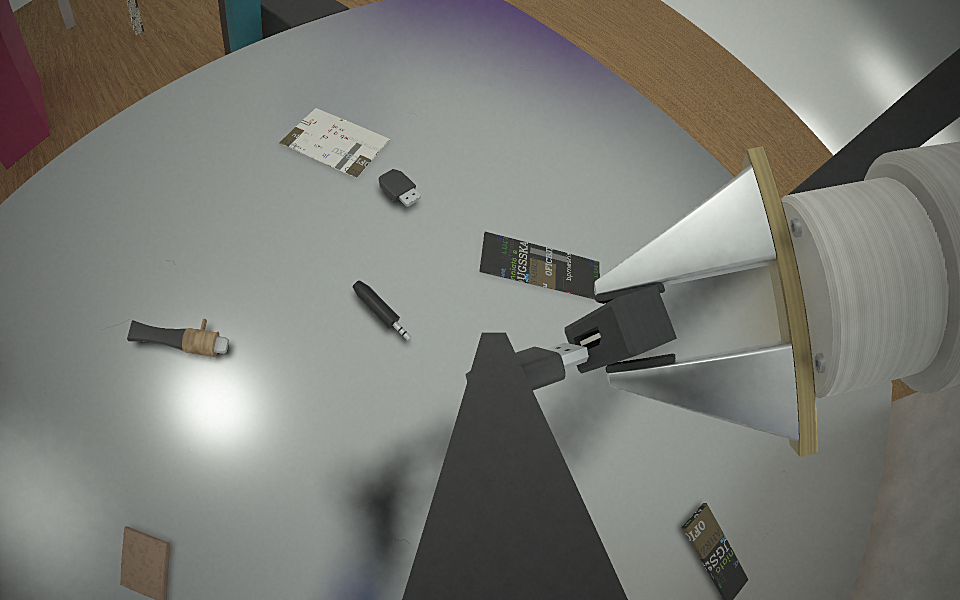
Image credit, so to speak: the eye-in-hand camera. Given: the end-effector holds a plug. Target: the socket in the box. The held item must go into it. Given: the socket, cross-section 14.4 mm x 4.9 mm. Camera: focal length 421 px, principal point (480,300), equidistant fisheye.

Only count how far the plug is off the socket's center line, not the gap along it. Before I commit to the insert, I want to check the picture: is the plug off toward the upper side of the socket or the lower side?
It's off toward the lower side in the picture.
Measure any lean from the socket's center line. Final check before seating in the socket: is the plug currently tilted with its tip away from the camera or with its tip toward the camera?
It is tilted with its tip 6° toward the camera.
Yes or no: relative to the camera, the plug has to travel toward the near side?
Yes
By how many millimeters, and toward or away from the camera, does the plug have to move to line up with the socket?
3.8 mm toward the camera.
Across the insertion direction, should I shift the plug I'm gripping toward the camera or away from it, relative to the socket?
I should shift it toward the camera.
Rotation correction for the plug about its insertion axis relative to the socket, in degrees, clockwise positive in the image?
-16
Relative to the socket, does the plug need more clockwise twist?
No.
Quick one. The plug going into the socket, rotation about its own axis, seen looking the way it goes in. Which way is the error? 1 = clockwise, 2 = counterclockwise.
1
